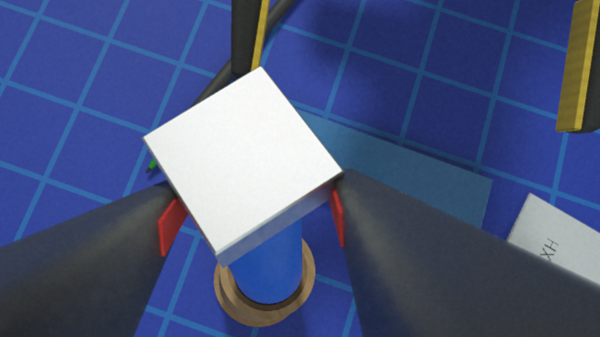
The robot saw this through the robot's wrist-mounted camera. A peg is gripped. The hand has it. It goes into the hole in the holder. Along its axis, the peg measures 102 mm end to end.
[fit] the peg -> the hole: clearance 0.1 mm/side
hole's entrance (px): (267, 269)
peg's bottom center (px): (268, 268)
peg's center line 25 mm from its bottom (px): (263, 250)
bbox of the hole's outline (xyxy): [233, 235, 301, 305]
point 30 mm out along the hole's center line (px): (275, 260)
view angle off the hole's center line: 7°
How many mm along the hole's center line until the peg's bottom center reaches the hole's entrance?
Can't tell exactly when looking along the axis: probably 0 to 10 mm. A look from the side would help.
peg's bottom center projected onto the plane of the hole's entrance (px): (267, 269)
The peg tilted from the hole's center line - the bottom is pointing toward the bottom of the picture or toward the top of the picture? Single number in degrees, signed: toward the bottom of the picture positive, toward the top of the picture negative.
7
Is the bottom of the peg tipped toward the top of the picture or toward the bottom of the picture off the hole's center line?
down
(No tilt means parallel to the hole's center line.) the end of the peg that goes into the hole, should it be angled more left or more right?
left
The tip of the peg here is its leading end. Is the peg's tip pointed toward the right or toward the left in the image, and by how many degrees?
Toward the right, 8°
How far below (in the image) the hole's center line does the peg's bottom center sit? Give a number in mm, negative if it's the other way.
0
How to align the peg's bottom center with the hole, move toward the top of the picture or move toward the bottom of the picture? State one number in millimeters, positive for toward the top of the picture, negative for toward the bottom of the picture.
0
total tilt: 11°
